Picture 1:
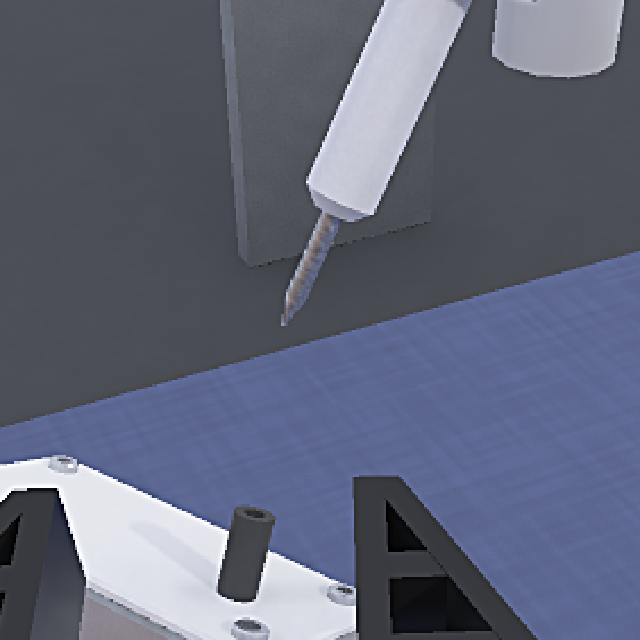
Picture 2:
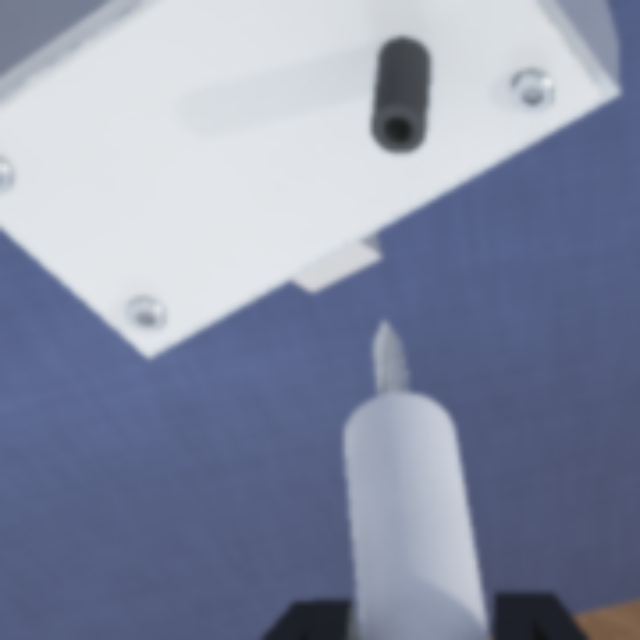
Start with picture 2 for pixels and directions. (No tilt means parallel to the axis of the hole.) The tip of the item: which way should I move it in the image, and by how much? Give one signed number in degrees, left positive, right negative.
-7°
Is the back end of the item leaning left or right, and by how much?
Right, 7°
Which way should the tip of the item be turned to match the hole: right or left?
Right
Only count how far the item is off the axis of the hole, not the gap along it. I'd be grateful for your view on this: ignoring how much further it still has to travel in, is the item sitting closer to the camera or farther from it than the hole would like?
farther
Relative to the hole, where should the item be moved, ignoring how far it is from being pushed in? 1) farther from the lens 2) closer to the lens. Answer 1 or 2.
2
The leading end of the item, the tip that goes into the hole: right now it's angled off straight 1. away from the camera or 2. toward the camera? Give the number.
1
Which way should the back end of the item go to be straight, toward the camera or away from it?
Away from the camera, by 9°.
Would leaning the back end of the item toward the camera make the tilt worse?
Yes
